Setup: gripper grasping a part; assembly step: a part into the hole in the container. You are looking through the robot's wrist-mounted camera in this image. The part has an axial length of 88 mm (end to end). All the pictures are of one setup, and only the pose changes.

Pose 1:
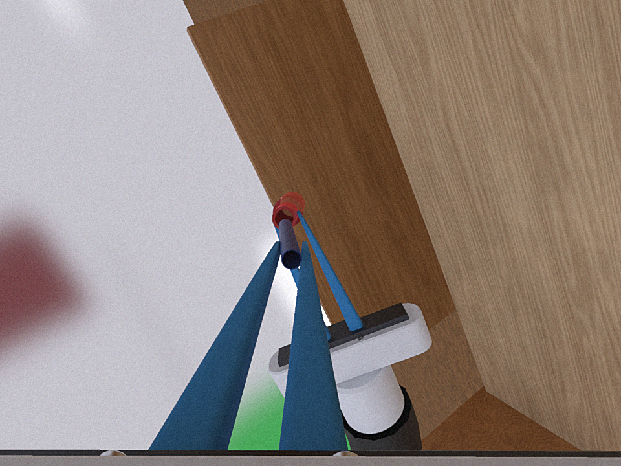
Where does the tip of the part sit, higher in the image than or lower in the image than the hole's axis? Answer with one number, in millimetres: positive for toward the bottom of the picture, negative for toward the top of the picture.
-1

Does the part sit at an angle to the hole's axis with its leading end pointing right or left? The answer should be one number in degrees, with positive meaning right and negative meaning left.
-7

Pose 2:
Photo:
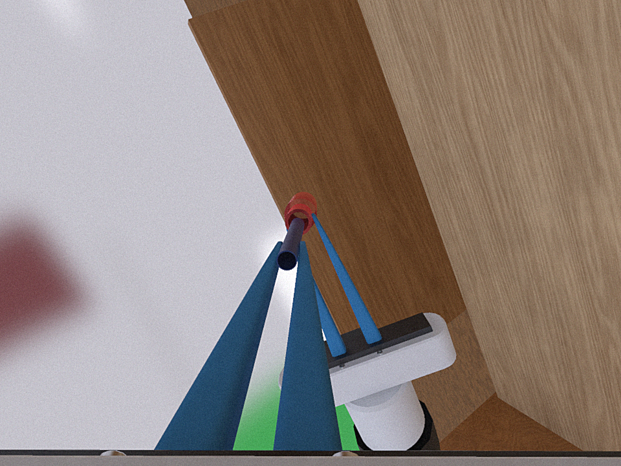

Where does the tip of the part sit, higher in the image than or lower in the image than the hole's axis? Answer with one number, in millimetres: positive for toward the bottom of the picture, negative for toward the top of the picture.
0

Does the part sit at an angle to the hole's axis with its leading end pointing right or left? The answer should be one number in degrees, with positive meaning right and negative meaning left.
0
